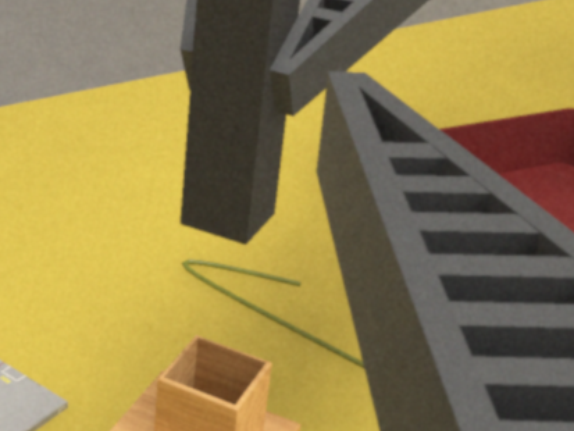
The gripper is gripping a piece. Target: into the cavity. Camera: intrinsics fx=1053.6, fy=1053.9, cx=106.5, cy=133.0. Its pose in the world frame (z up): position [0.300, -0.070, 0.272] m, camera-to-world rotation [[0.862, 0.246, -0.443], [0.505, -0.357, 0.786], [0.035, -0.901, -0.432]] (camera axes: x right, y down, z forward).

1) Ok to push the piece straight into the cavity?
Yes. It's lined up and straight, so slide it straight in.

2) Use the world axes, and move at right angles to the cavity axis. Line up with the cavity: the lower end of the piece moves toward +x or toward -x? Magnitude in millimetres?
+x, 0.7 mm

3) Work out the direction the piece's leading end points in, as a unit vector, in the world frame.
[0.00, 0.00, -1.00]

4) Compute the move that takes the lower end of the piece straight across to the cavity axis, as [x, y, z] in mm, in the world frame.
[0.7, 0.0, 0.0]

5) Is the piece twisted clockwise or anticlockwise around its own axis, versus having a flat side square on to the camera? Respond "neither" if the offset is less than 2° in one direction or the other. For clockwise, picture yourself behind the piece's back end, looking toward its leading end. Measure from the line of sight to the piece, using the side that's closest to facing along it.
Clockwise
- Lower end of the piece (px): [227, 220]
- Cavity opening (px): [215, 369]
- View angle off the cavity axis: 52°
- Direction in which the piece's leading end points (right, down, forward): [-0.04, 0.90, 0.43]
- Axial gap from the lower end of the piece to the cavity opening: 49.0 mm
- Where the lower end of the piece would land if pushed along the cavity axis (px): [213, 369]
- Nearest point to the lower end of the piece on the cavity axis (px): [230, 221]
